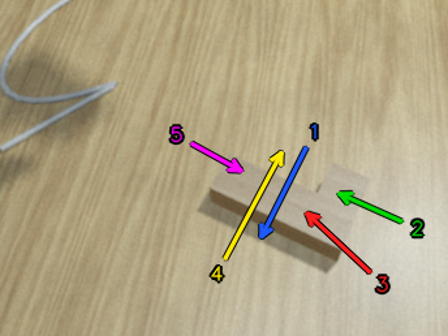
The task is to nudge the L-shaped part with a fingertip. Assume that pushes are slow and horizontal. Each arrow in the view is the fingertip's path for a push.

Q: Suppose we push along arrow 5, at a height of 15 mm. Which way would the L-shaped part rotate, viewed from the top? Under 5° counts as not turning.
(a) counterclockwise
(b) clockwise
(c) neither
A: c
